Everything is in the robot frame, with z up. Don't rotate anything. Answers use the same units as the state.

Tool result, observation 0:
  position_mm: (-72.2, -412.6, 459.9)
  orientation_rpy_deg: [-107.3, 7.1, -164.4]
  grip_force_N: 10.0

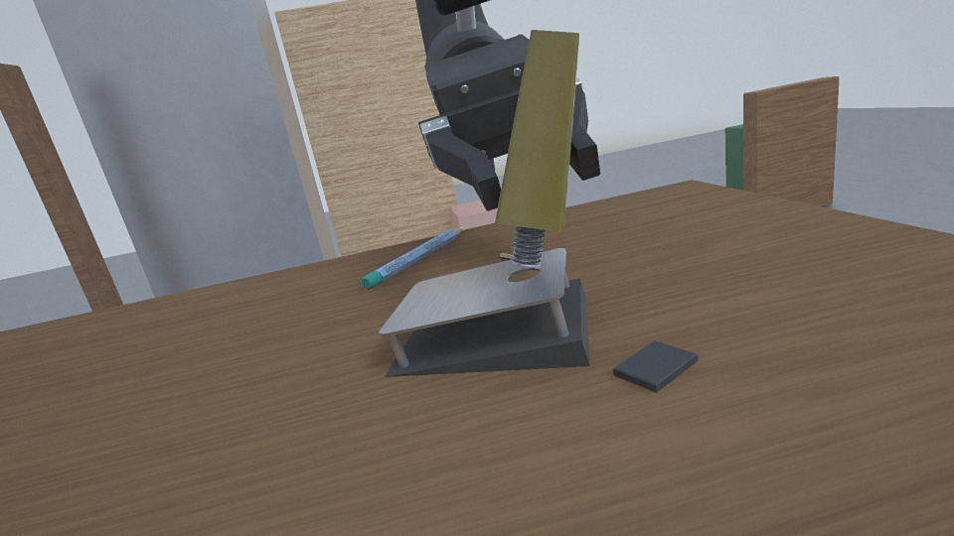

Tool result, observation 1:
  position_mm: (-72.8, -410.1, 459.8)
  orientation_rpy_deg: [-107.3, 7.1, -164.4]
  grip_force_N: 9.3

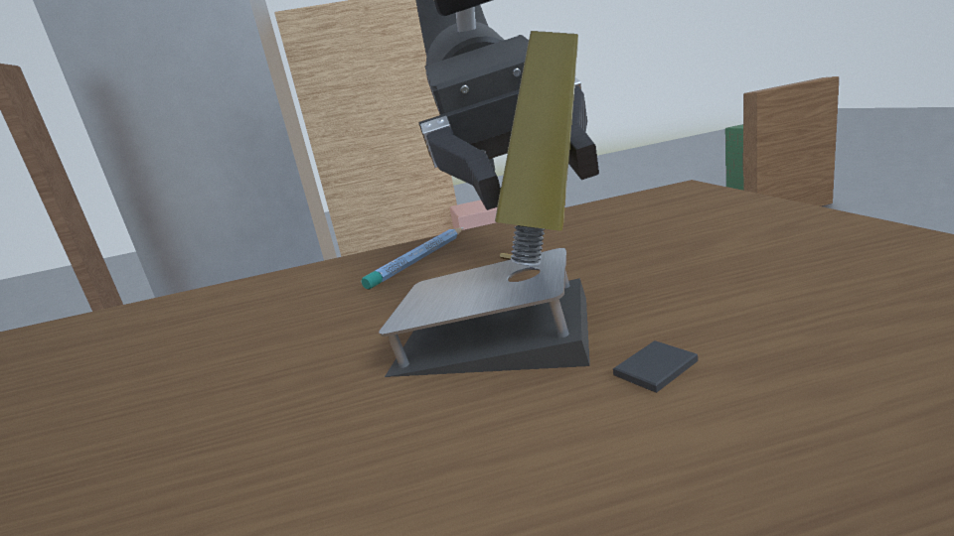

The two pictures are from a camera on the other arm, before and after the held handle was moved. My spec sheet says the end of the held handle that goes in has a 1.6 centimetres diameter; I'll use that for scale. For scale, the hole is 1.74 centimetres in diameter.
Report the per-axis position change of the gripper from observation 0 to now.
(-0.6, 2.5, -0.1)
